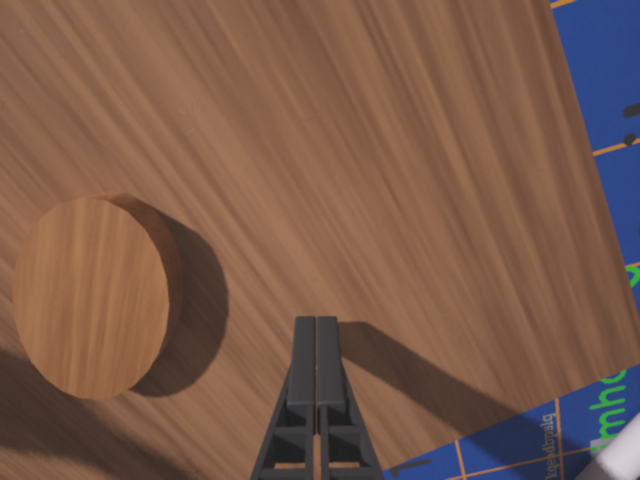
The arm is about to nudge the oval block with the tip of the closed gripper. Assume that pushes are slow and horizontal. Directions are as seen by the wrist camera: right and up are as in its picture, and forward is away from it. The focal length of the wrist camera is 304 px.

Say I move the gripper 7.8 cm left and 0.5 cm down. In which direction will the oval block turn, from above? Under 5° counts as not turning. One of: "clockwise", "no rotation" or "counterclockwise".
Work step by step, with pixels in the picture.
The push goes from (316, 329) to (133, 340).
In the picture, it goes mostly left.
The center of mass is at (102, 301). Projected to the push's height, it's at (98, 304).
The push's line passes below the center of mass.
Pushing left, below the center of mass, turns it clockwise.
Answer: clockwise

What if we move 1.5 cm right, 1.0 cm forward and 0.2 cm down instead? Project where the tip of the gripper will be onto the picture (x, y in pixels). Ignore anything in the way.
(349, 327)

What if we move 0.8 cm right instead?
(335, 329)

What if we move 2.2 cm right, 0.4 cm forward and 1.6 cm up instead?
(365, 289)
